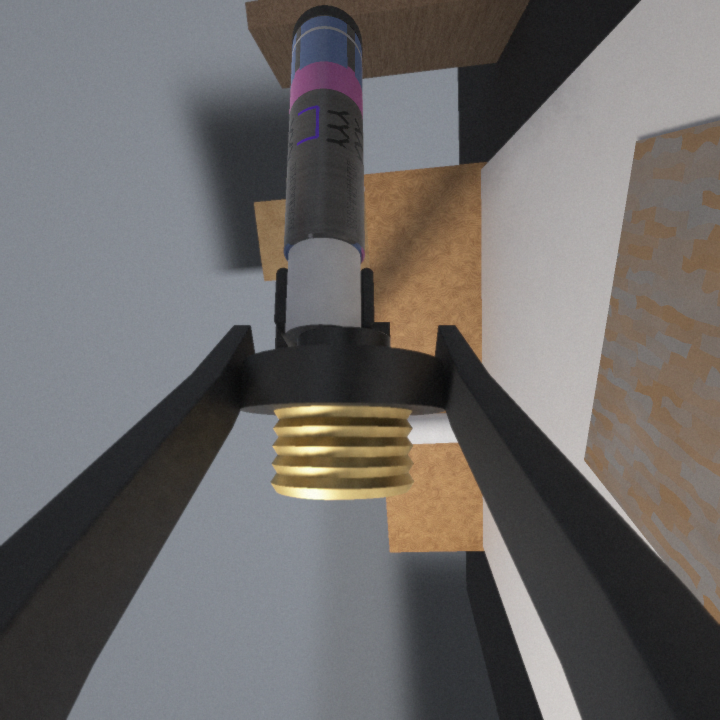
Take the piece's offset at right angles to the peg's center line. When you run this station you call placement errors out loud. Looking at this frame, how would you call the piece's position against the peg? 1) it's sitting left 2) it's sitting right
2
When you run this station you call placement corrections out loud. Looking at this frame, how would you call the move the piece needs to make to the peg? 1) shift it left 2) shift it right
1
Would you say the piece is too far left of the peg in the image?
No
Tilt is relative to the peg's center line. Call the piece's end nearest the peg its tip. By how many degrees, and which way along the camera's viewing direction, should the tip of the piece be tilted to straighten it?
3° away from the camera
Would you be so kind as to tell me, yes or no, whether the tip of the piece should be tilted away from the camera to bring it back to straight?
Yes
